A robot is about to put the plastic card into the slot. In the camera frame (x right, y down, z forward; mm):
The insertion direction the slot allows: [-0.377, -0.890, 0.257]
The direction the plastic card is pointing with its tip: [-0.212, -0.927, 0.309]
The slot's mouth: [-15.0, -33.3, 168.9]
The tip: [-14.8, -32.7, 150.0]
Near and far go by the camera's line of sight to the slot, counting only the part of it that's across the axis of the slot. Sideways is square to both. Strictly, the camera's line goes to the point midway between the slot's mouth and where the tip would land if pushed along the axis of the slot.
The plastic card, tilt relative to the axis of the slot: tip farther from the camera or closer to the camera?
farther
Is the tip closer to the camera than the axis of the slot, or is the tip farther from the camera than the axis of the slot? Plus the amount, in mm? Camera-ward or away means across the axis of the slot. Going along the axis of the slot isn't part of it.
closer, 18.1 mm
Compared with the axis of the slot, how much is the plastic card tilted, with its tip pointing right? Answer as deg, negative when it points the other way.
10
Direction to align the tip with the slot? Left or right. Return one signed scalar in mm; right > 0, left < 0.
0.1
